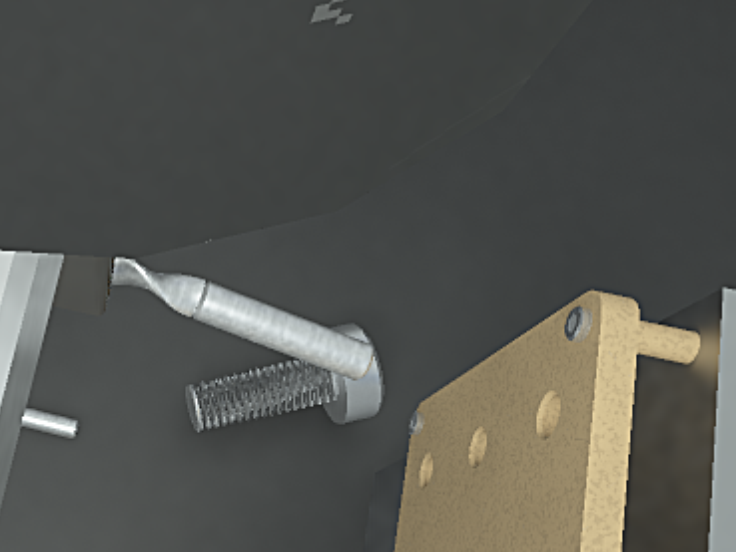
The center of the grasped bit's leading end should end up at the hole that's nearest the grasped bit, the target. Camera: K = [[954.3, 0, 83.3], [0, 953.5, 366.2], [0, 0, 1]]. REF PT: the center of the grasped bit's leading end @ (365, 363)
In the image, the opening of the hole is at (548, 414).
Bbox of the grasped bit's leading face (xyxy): [357, 349, 373, 378]
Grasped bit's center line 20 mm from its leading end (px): (251, 319)
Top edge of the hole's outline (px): (553, 394)
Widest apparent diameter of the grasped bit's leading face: 32 px
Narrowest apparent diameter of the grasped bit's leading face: 11 px
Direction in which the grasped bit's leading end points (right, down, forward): [0.93, 0.35, 0.09]
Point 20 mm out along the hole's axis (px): (423, 387)
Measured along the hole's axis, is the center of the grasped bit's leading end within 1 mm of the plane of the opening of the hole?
No
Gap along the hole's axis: 30 mm
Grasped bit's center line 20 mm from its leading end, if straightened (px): (242, 336)
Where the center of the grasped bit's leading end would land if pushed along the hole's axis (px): (552, 404)
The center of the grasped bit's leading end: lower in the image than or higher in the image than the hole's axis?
Higher
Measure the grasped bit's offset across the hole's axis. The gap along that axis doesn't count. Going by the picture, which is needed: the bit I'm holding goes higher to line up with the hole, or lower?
lower
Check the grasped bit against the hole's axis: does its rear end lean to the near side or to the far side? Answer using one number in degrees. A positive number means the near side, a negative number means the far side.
8
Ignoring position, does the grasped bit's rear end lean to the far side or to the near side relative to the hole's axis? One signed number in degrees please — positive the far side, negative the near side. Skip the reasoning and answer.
-8
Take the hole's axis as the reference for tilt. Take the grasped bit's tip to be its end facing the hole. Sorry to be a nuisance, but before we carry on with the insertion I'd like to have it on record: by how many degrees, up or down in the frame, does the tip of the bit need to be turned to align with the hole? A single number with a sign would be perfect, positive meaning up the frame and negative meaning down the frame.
+9°
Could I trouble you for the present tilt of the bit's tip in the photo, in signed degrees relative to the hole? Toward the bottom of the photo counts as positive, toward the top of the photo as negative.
+9°
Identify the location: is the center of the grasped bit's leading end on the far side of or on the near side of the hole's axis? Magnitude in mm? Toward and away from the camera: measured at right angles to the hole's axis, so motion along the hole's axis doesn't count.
1 mm to the near side
